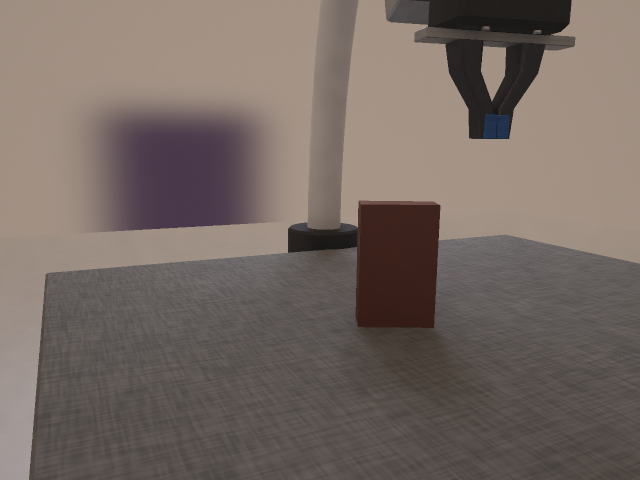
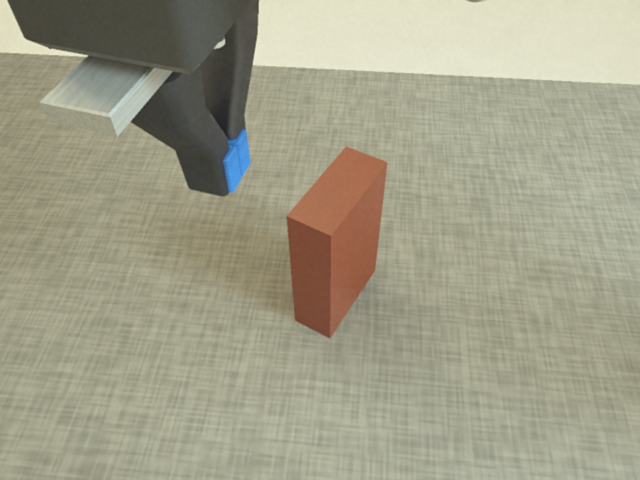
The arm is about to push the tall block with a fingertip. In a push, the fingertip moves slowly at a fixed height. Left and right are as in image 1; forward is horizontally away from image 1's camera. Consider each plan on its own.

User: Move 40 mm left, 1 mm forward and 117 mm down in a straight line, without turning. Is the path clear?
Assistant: No.

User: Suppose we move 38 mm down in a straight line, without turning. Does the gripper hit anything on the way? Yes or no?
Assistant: No

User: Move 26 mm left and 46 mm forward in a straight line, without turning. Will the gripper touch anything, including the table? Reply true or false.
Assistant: false

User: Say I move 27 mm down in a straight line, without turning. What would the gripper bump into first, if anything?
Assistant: Nothing
